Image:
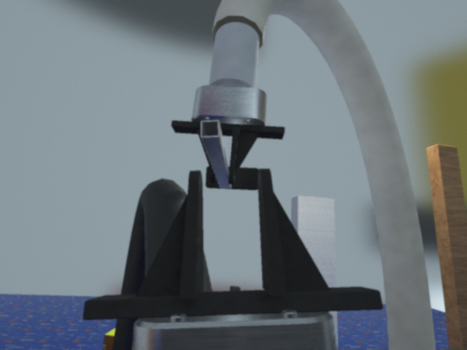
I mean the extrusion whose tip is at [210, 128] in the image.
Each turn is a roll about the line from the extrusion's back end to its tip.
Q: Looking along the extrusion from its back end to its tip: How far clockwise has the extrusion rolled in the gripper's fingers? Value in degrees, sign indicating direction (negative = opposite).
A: 7
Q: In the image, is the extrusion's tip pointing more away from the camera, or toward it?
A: toward
